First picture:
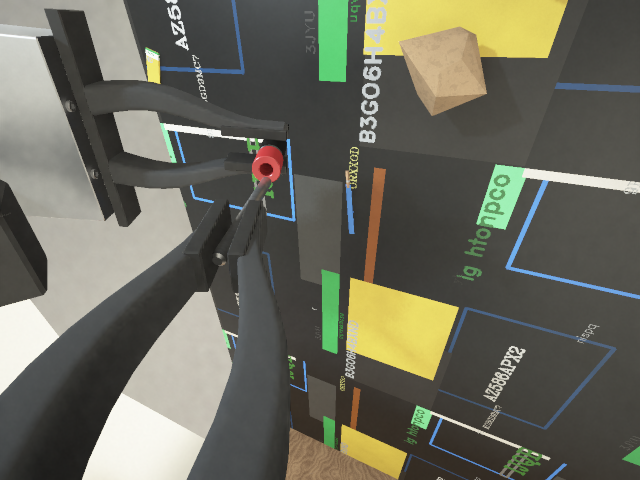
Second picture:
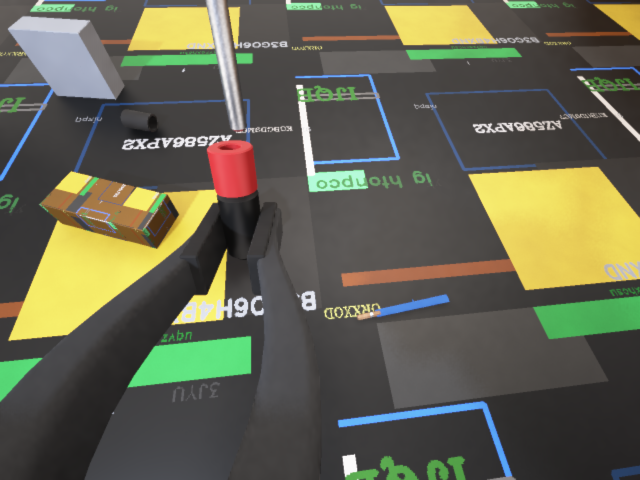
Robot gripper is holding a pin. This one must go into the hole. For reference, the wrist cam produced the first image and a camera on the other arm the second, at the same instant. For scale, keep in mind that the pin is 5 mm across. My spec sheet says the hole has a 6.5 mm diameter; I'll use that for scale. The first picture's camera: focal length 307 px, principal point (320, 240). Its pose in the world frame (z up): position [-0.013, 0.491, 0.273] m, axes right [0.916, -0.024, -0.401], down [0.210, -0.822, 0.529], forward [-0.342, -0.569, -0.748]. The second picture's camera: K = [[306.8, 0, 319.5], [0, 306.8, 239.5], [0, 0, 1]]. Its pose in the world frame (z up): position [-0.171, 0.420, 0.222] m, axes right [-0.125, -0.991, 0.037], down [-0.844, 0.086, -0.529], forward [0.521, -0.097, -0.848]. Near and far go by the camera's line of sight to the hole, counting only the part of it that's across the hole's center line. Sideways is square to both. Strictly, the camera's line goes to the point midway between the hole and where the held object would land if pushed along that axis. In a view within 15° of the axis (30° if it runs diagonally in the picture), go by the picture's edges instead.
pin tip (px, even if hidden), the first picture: (266, 181)
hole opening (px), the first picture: (266, 170)
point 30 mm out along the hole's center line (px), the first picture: (256, 200)
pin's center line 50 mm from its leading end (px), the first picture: (229, 241)
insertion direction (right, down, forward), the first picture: [-0.01, -0.58, 0.81]
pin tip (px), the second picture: (239, 129)
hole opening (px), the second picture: (229, 146)
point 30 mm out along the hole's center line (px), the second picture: (210, 29)
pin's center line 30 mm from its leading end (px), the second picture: (217, 5)
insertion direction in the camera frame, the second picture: [0.00, 0.83, 0.56]
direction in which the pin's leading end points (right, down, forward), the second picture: [0.00, 0.75, 0.66]
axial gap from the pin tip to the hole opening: 0.0048 m
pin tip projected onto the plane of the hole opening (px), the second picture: (241, 145)
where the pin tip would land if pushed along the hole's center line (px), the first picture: (268, 176)
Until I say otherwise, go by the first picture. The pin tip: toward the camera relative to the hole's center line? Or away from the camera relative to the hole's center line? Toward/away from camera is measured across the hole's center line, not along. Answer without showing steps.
away
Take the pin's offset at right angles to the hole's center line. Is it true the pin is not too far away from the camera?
No
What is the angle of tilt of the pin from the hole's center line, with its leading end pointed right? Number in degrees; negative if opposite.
7
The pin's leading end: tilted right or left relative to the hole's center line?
right
